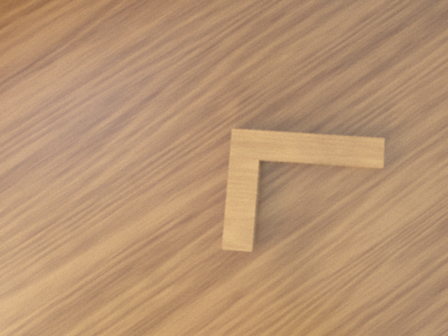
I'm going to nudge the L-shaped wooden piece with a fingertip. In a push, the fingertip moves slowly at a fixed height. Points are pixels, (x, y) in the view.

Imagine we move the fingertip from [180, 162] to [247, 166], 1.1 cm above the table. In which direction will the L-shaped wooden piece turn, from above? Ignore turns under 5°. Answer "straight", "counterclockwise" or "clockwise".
straight
